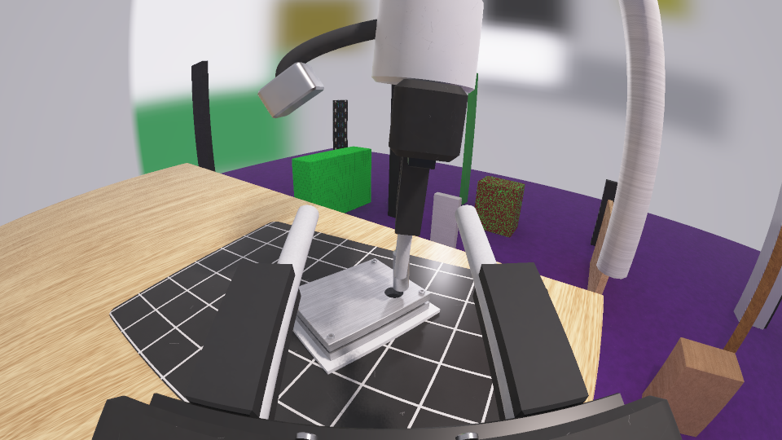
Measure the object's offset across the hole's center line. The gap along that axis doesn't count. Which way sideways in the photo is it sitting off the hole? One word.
right
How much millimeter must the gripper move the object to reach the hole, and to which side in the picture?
5.6 mm to the left
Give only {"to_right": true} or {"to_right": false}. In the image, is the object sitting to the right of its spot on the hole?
{"to_right": true}
